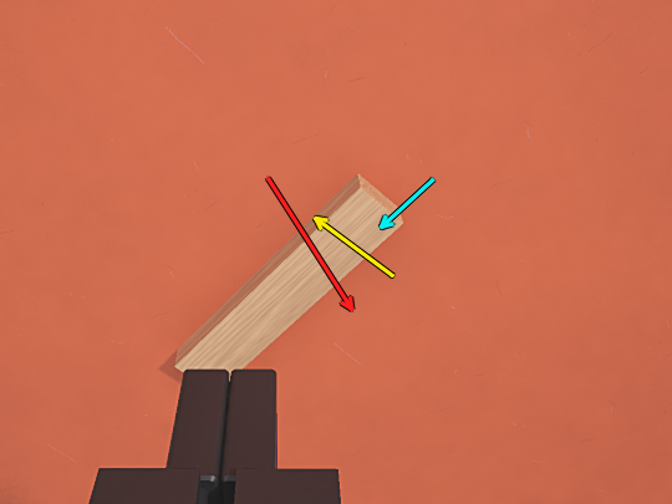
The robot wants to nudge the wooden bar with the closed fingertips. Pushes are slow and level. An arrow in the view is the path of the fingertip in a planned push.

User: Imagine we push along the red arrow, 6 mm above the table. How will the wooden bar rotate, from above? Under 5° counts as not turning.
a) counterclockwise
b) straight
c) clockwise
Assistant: c

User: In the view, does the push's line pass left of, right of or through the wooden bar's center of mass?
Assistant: Right of it

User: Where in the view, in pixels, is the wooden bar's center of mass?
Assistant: (281, 290)

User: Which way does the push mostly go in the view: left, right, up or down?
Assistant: down

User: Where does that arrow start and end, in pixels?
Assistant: From (268, 178) to (351, 308)
